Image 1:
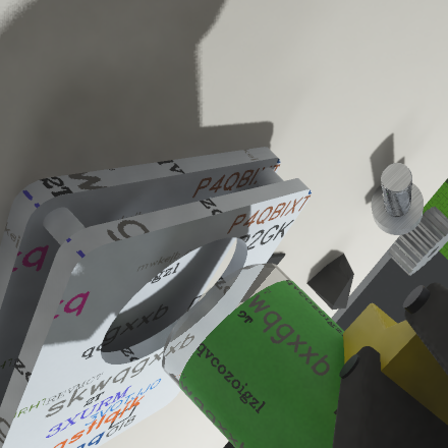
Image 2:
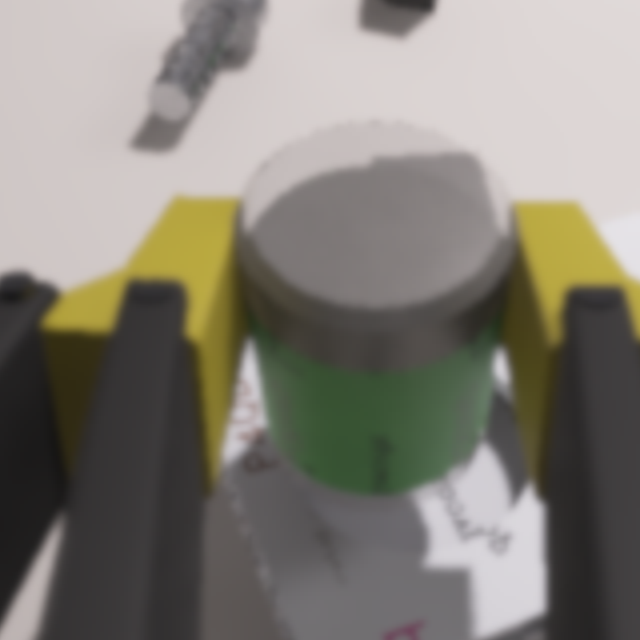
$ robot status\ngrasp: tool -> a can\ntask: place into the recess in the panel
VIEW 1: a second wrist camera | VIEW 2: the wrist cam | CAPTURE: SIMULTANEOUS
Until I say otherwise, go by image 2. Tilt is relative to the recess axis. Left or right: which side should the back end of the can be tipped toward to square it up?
Right
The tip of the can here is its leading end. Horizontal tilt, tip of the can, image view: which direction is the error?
Right
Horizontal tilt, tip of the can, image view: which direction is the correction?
Left
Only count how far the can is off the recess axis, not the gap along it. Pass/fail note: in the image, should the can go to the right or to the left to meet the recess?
To the right
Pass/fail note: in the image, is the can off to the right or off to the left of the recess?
Off to the left
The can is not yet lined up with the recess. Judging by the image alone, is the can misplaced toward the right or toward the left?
Toward the left
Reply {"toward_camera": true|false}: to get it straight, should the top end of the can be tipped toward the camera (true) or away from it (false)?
{"toward_camera": false}
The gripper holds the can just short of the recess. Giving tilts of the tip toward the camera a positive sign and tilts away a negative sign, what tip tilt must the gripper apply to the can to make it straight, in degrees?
+2°
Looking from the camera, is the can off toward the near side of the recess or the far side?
Near side
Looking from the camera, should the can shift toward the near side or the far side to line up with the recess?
Far side
